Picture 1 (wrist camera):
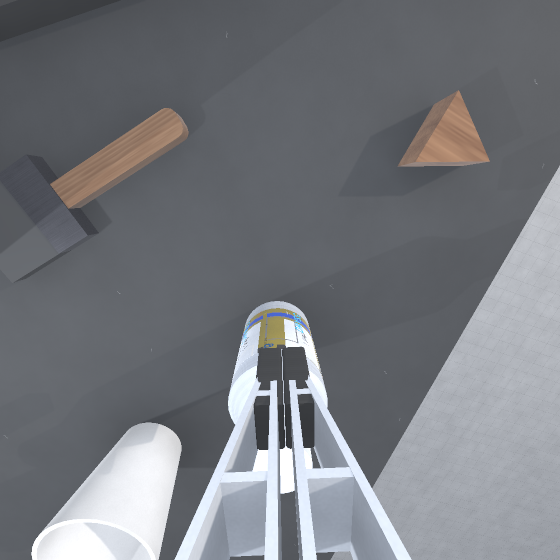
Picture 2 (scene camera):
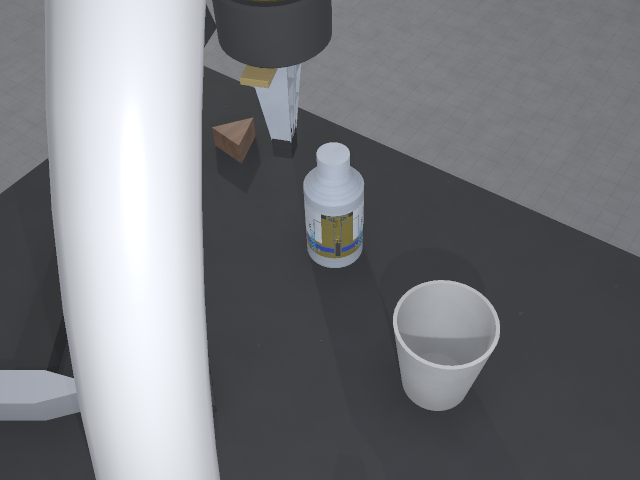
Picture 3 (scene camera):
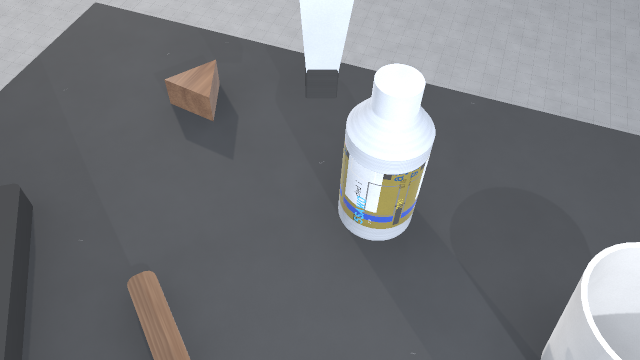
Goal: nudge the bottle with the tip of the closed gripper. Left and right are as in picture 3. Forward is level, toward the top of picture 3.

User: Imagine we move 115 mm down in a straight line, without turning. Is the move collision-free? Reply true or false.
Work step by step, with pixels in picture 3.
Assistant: Path of the gripper's tip: [320, 87] to [315, 207]
Height above the table: 114 mm to -2 mm
After 108 mm, the body of the gripper hits the bottle at [377, 71].
Answer: false
